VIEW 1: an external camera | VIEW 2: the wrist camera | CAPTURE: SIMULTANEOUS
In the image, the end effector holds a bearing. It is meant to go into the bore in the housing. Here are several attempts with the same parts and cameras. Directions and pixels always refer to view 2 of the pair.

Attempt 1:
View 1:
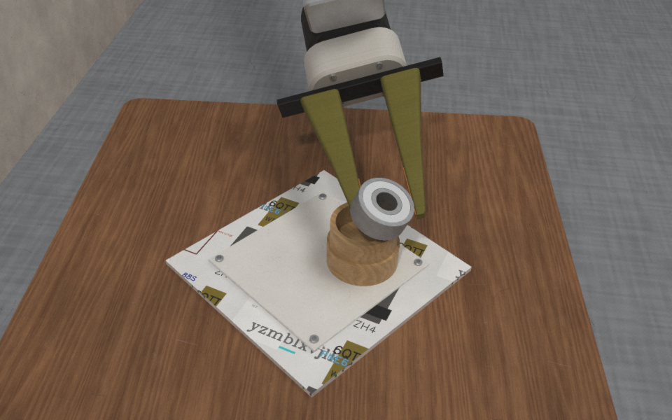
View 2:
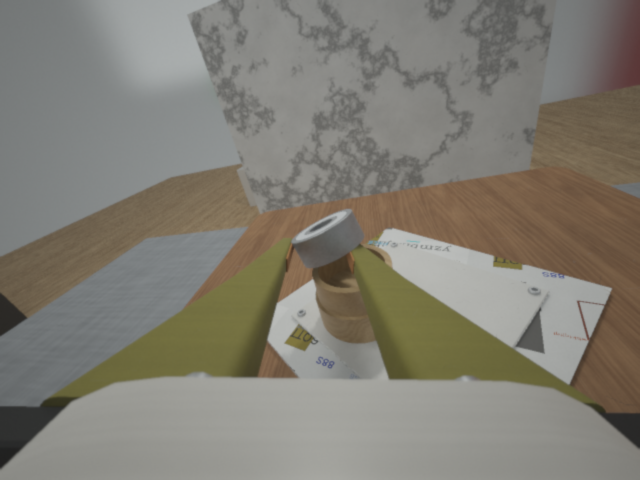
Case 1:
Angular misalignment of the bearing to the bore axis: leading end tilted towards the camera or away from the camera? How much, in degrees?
Towards, 14°
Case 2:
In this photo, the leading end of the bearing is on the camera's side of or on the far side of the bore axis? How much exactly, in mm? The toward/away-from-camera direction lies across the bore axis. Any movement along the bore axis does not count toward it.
Far side, 5.3 mm
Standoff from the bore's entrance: 9.4 mm

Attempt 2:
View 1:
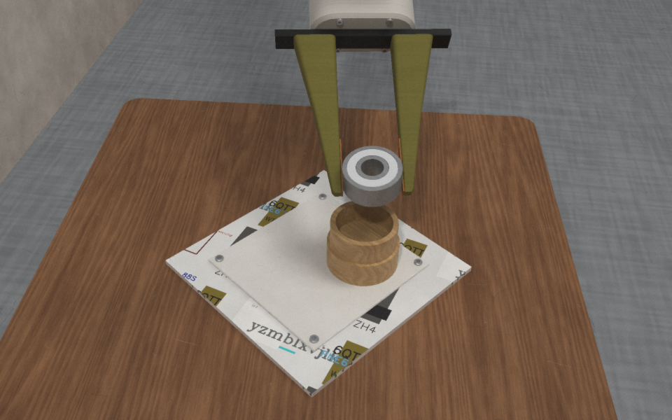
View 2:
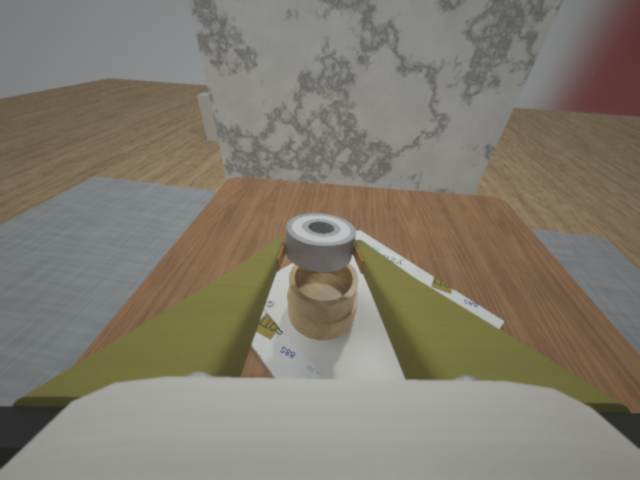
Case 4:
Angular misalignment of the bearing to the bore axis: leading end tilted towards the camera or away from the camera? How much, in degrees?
Towards, 10°
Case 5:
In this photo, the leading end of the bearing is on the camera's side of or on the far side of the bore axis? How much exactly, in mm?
Camera's side, 6.1 mm
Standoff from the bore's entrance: 26.9 mm
